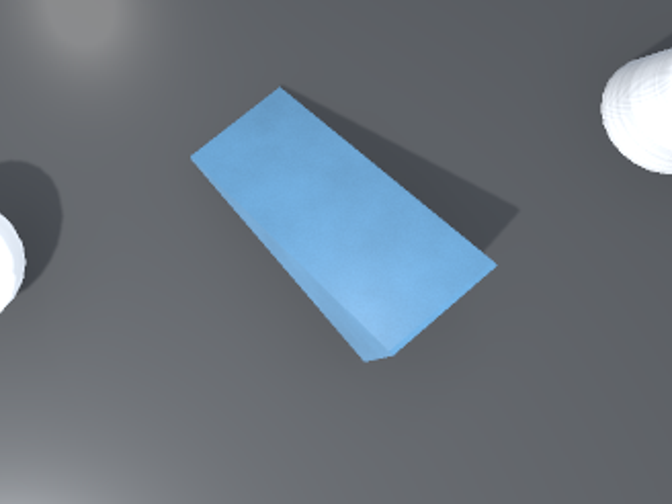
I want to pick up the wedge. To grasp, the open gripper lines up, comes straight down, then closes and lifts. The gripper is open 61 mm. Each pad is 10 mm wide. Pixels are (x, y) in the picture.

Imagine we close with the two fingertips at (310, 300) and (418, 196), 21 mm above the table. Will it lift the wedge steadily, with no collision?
Yes.
